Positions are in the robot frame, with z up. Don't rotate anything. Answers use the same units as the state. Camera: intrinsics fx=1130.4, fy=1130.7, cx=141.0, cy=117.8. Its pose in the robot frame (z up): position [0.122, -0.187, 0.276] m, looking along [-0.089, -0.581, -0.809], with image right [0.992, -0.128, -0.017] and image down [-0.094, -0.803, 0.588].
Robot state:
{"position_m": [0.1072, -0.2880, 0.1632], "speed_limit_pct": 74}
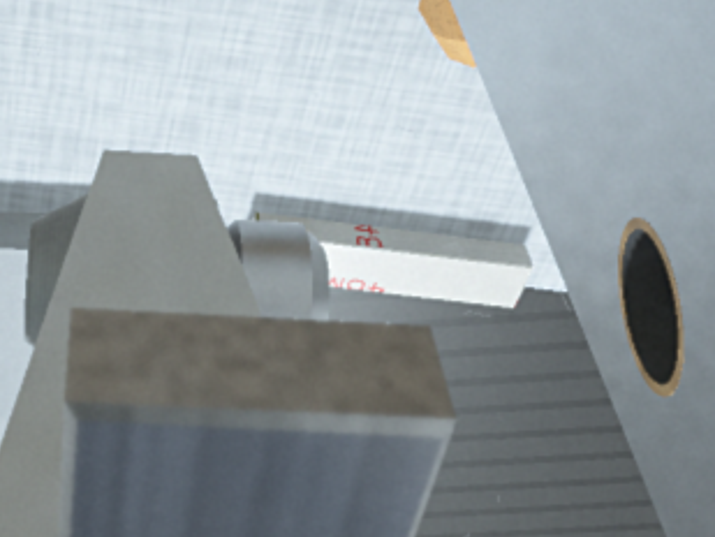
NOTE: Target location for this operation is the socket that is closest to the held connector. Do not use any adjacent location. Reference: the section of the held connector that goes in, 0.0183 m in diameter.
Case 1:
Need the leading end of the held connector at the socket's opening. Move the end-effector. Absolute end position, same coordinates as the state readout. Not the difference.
[0.1463, -0.2885, 0.1688]
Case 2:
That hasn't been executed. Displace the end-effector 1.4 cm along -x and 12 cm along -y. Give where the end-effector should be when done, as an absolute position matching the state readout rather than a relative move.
[0.0932, -0.4080, 0.1632]
